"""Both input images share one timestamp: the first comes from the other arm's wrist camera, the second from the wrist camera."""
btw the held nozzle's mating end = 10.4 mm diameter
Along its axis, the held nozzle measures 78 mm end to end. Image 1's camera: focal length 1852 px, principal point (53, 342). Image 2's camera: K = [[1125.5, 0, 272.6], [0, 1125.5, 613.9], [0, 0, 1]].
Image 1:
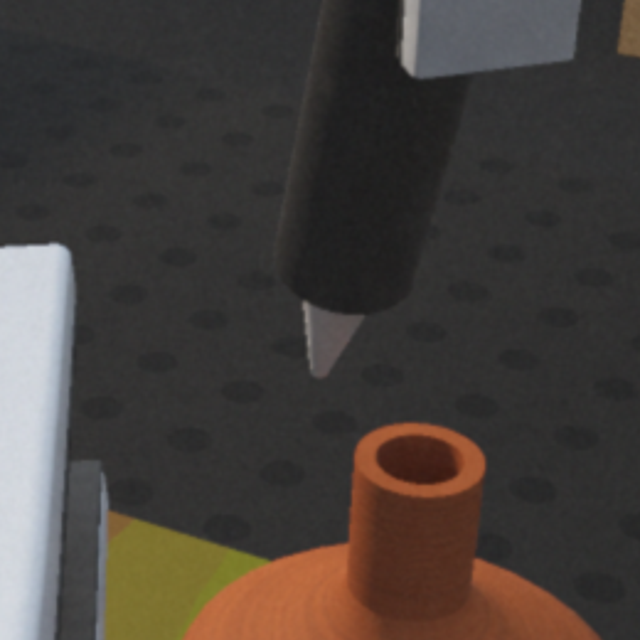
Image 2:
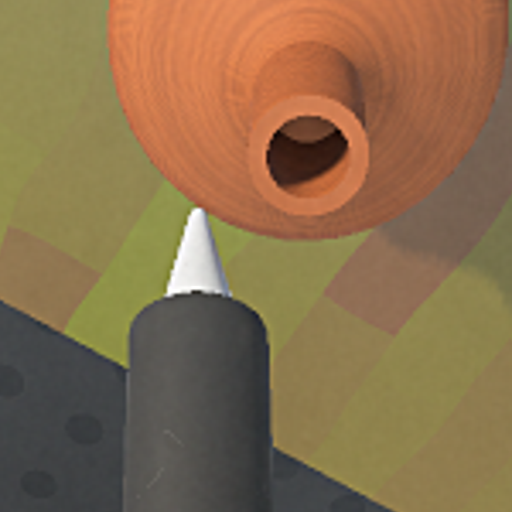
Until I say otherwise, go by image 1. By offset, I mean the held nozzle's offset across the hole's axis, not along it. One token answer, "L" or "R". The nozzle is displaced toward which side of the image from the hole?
L
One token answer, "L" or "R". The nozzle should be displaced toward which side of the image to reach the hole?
R
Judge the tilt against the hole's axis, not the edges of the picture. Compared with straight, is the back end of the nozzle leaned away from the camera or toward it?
Toward the camera
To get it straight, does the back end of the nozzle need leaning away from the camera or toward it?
Away from the camera
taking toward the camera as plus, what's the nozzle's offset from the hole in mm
+4.4 mm
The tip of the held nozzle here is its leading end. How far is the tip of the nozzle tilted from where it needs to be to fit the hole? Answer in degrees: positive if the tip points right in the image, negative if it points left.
-7°
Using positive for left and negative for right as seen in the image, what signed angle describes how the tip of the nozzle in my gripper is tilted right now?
7°
